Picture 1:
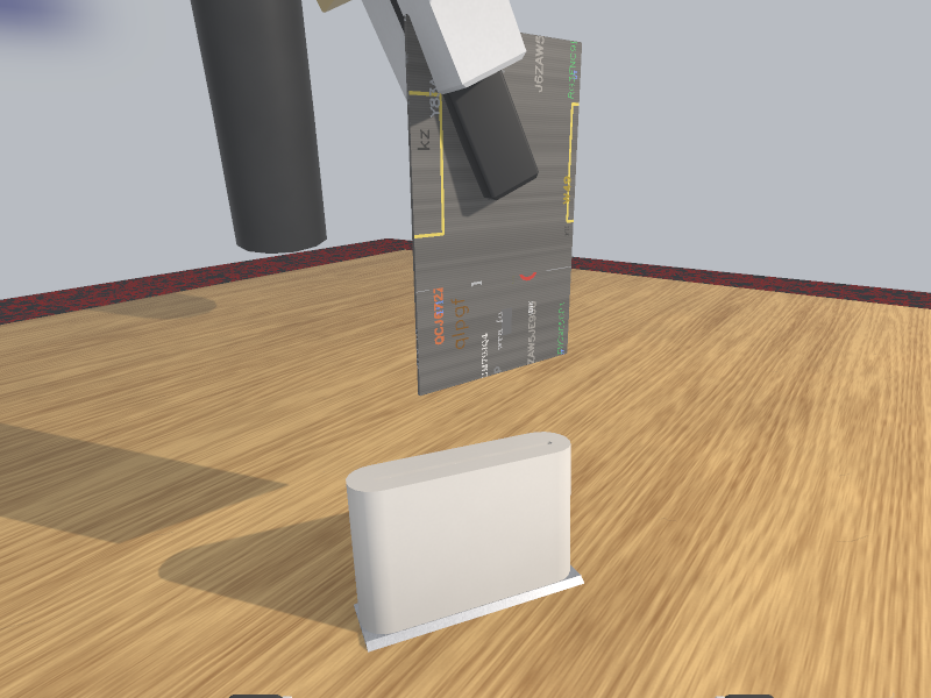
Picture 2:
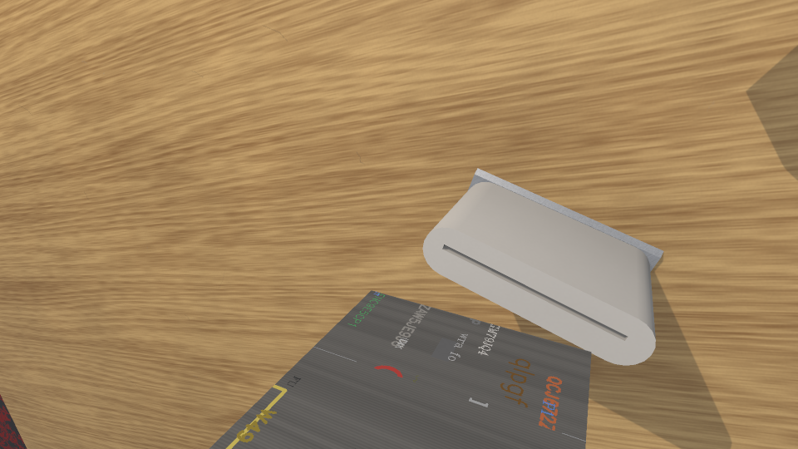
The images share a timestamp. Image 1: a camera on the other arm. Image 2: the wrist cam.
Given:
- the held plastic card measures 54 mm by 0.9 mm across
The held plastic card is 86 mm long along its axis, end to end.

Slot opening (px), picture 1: (467, 459)
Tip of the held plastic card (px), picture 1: (499, 372)
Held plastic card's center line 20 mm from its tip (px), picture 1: (500, 303)
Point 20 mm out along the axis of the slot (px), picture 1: (464, 393)
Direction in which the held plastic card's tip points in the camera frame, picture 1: [0.01, 0.95, 0.31]
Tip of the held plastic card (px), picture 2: (471, 319)
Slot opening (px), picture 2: (530, 290)
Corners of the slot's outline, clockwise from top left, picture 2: (446, 245), (625, 335), (622, 339), (444, 249)
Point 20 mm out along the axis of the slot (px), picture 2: (515, 331)
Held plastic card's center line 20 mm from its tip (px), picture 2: (445, 368)
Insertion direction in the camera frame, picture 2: [0.42, -0.38, 0.82]
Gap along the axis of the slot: 24.7 mm
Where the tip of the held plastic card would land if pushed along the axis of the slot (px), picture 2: (496, 271)
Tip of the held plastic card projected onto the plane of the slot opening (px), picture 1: (501, 453)
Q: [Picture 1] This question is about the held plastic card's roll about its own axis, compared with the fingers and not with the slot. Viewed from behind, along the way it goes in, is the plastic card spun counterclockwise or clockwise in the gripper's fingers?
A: counterclockwise
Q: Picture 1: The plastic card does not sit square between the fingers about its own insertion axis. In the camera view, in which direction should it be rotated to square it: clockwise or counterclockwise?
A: Clockwise
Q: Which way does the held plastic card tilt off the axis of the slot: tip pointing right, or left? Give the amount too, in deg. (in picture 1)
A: 1.9 degrees left
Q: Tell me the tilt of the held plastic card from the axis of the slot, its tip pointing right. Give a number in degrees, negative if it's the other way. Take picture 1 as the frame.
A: -1.9
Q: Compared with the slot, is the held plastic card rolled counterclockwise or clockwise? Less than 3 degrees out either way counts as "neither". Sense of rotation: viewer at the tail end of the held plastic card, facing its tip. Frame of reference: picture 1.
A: Counterclockwise
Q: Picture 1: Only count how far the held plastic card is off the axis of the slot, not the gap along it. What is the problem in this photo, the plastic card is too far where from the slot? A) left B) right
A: B
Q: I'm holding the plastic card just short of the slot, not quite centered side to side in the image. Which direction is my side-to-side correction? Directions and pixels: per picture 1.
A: Leftward.
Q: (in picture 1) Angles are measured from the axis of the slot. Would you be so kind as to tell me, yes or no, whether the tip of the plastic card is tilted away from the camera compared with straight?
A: Yes
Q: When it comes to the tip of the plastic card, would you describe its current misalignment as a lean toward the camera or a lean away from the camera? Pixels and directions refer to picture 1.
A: Away
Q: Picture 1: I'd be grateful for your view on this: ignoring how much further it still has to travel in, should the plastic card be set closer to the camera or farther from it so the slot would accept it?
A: closer
